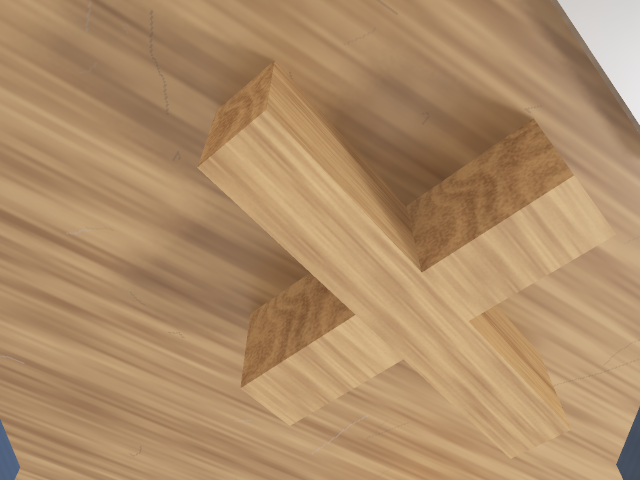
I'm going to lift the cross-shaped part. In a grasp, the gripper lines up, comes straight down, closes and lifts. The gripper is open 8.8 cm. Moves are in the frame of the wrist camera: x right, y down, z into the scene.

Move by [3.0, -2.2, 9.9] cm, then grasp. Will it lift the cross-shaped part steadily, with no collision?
Yes
